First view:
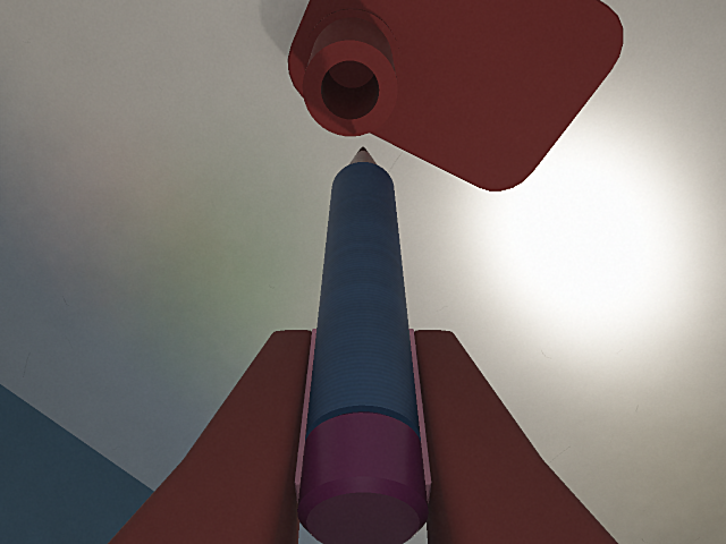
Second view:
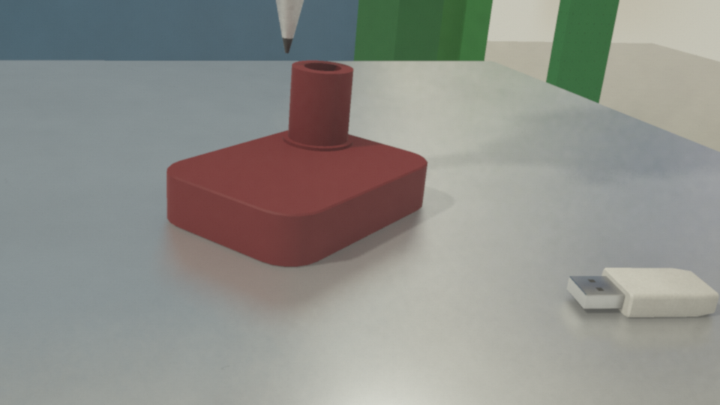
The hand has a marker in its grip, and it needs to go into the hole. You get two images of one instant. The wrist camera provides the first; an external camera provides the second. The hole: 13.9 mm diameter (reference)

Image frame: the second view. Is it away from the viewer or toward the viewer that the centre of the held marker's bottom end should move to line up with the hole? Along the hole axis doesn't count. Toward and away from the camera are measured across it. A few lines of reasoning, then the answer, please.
The second view: leading end at (286, 53), hole at (322, 66)
The first view: leading end at (362, 149), hole at (350, 90)
Let g be the gap along the axis, d the offset away from the second view's camera, and s the offset to the right in the second view
s ≈ -13.3 mm
In the second view it looks 4.0 mm out along the axis: 0.98 g + 0.2 d = 4.0
In the first view it looks 4.1 mm across the axis (right is positive): -0.97 d - 0.26 s = 4.1
Solving: g = 4.2 mm, d = -0.7 mm
=> Away
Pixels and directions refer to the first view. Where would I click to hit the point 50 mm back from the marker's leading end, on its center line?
(362, 265)
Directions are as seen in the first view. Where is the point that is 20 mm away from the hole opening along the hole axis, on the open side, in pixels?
(348, 120)
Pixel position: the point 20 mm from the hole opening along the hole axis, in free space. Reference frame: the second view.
(326, 11)
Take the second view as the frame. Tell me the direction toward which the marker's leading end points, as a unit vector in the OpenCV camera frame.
[-0.08, 0.93, 0.36]
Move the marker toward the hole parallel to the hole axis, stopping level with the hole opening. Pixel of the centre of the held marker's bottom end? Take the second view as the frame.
(286, 64)
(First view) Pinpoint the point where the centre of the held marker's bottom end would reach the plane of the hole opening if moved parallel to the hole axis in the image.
(362, 142)
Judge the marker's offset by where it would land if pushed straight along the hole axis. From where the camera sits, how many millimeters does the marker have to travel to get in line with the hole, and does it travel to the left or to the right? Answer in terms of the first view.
3.5 mm, to the left
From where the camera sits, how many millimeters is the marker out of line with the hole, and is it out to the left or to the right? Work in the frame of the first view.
3.5 mm, to the right
